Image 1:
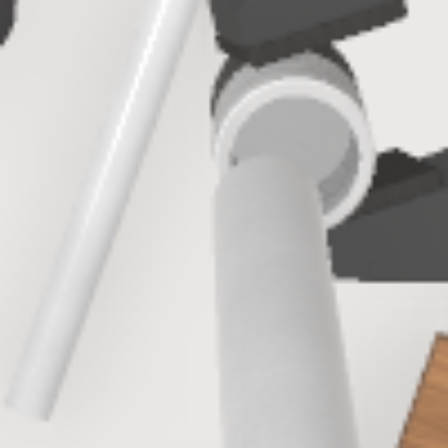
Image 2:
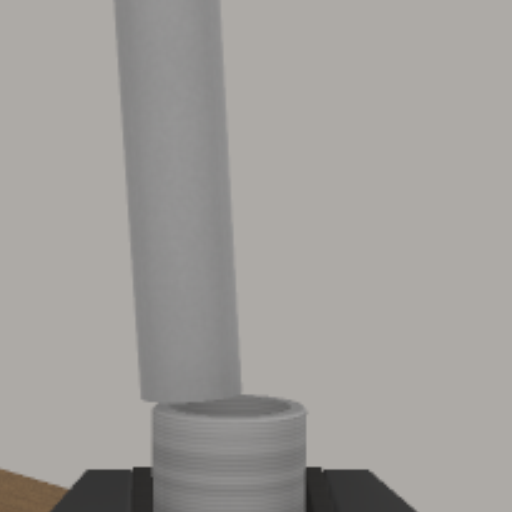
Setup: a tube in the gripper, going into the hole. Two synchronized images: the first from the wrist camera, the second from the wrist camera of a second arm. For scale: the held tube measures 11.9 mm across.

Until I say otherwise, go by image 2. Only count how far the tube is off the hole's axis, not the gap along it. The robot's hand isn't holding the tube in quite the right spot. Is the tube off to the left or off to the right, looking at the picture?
It's off to the left.
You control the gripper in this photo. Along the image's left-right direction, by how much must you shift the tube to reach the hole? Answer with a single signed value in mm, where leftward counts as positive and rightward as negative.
-4.4 mm
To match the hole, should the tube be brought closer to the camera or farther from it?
Closer
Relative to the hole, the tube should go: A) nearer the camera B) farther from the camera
A
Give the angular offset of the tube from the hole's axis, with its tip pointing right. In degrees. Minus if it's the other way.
4
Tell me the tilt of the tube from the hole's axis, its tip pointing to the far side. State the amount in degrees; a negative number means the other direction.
-1
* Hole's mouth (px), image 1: (295, 160)
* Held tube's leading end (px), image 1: (266, 207)
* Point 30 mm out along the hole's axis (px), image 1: (310, 246)
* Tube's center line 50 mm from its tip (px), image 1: (286, 410)
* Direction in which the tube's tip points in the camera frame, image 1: [0.00, -0.53, 0.85]
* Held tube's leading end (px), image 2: (191, 394)
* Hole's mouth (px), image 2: (229, 405)
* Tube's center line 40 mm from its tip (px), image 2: (169, 44)
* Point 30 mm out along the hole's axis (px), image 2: (232, 136)
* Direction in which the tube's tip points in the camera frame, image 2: [0.07, 0.99, 0.15]
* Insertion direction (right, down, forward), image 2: [0.00, 0.99, 0.17]
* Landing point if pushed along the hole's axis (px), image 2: (191, 399)
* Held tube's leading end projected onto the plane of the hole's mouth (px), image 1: (266, 206)
